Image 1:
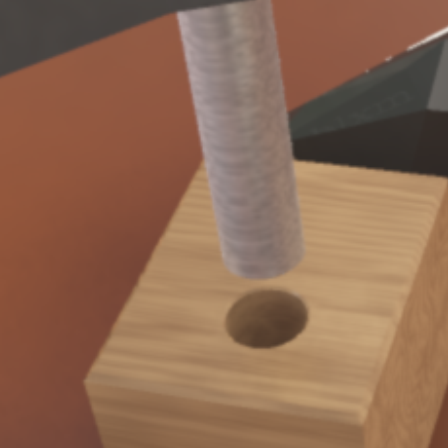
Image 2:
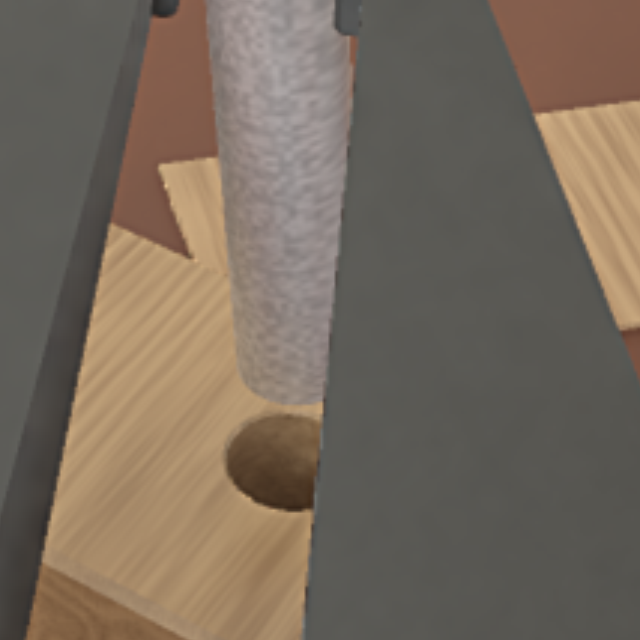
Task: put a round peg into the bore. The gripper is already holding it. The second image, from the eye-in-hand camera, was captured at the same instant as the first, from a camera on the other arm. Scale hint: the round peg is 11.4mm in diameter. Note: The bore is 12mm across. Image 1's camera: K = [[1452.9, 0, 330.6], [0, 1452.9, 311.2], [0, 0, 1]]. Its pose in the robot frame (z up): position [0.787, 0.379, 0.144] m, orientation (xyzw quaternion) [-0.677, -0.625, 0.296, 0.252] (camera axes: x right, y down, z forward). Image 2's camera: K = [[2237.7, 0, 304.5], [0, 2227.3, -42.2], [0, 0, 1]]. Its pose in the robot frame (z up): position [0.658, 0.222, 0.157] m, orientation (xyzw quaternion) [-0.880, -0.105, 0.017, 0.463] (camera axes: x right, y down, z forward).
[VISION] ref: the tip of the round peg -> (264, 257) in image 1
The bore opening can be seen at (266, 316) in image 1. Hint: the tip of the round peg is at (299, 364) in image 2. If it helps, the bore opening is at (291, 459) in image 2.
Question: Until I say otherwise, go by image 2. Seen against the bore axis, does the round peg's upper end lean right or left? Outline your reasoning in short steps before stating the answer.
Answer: Tip at (299, 364)
30 mm back along its center line: (283, 103)
If it were straight, that would be at (323, 105)
The difference has a component of 40.8 px left
At about 12.1 px/mm, that's 40.8 / 12.1 = 3.4 mm
Its upper end leans asin(3.4 / 30) = 7° that way, so its tip points right
=> Left

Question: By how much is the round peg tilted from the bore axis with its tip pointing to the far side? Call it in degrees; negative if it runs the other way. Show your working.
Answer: Tip at (299, 364)
30 mm back along its center line: (283, 103)
If it were straight, that would be at (323, 105)
The difference has a component of 0.5 px to the far side
At about 7.53 px/mm, that's 0.5 / 7.53 = 0.1 mm
Its upper end leans asin(0.1 / 30) = 0° that way
=> 0

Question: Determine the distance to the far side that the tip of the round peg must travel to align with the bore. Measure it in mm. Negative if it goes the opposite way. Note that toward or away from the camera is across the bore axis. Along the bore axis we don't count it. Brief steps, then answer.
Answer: Image 2: tip at (299, 364), bore at (291, 459)
Image 1: tip at (264, 257), bore at (266, 316)
Let g be the gap along the axis, d the offset away from image 2's camera, and s the offset to the right in image 2
s ≈ 0.0 mm
In image 2 it looks 8.4 mm out along the axis: 0.68 g + 0.74 d = 8.4
In image 1 it looks 1.2 mm across the axis (right is positive): 1.0 d + 0.04 s = 1.2
Solving: g = 11.0 mm, d = 1.2 mm
=> -1.2
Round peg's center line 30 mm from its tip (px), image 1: (233, 62)
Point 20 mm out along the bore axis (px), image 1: (248, 209)
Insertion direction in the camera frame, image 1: [0.09, 0.71, 0.70]
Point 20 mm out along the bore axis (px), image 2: (305, 302)
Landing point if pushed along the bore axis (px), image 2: (291, 449)
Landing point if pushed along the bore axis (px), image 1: (274, 315)
